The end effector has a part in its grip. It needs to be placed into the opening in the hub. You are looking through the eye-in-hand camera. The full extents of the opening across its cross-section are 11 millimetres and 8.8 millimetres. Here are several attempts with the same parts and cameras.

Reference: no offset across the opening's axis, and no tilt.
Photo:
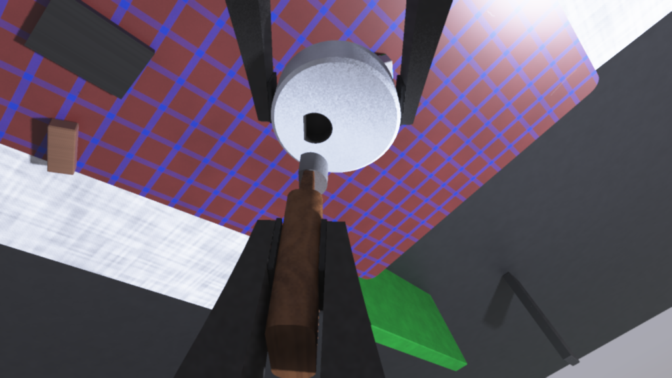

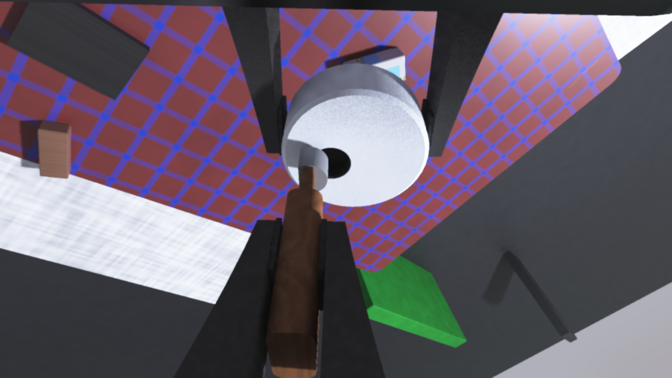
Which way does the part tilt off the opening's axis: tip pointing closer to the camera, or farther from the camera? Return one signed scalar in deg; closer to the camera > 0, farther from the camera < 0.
0
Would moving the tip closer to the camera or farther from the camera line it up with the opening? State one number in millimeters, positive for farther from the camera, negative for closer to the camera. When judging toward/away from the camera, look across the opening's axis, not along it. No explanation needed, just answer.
2.0
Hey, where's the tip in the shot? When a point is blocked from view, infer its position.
(311, 160)
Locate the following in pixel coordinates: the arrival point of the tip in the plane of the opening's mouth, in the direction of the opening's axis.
(311, 157)

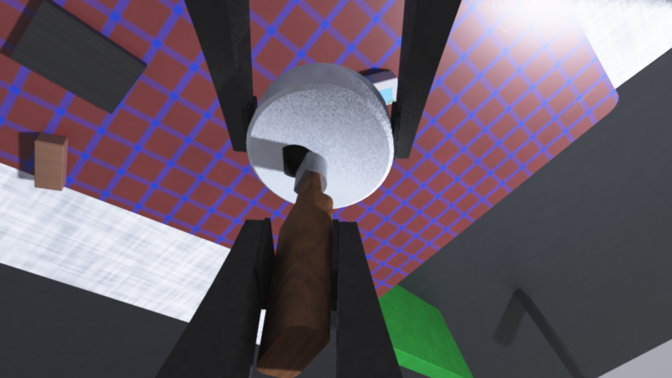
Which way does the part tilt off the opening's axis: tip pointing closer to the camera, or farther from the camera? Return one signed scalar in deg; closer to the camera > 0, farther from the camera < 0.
1
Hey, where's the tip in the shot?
(310, 165)
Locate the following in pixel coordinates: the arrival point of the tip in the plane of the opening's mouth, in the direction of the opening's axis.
(311, 163)

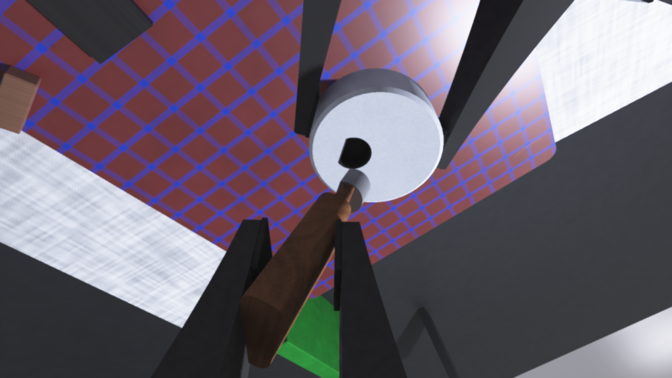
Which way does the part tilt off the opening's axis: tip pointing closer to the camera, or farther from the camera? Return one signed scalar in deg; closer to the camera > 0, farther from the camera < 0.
-8
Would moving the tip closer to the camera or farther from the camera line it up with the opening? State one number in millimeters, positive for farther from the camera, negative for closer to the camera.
-1.7
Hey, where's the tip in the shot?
(354, 183)
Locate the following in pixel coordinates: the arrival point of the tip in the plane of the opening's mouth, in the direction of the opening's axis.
(352, 158)

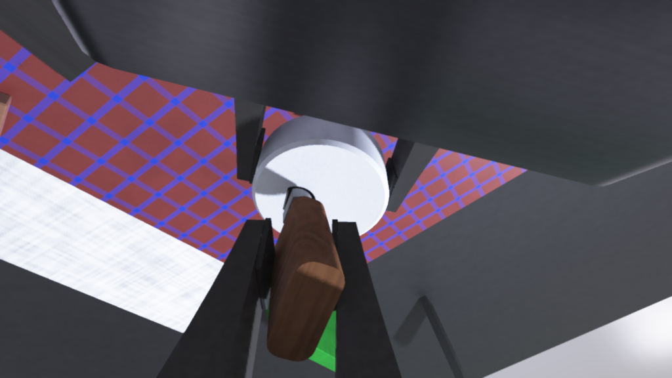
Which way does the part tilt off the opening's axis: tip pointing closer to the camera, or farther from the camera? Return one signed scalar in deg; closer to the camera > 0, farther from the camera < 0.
-24
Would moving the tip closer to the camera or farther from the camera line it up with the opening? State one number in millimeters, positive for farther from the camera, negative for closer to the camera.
1.8
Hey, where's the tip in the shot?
(296, 203)
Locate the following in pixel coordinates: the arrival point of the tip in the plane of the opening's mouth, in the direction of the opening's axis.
(297, 196)

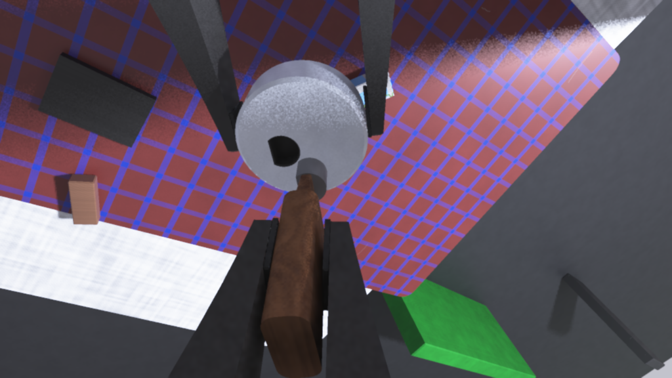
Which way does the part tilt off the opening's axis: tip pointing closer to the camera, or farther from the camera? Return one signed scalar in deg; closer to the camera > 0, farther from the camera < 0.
-1
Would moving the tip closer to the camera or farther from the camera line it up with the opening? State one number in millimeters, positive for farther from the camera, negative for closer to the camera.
4.1
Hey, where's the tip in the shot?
(310, 171)
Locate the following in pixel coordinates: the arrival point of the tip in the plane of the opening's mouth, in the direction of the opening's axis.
(313, 146)

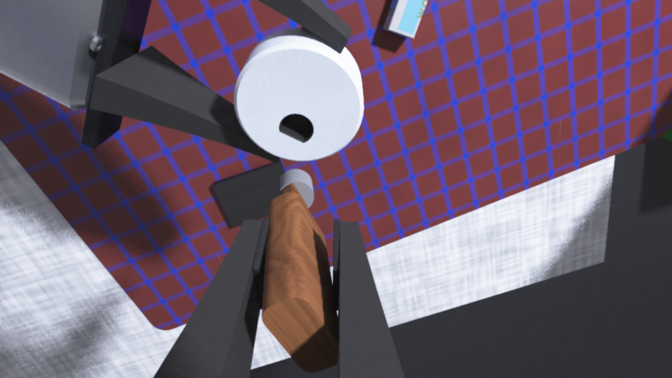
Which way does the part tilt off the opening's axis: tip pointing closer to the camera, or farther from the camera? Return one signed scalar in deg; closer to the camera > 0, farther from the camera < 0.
-12
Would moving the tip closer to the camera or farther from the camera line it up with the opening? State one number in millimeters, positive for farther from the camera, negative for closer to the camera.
-3.7
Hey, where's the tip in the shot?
(295, 183)
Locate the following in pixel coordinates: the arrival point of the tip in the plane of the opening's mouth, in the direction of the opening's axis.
(301, 139)

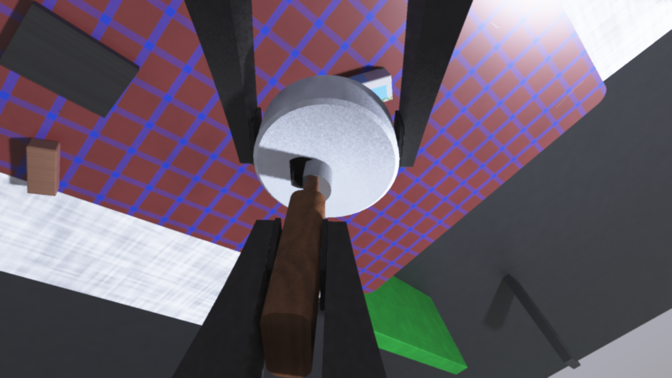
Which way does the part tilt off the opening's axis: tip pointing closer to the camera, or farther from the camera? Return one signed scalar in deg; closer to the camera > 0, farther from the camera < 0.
-5
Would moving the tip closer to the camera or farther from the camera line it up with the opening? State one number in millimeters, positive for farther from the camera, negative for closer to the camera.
0.9
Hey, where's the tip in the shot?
(316, 173)
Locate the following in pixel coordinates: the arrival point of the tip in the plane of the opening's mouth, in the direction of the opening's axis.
(316, 172)
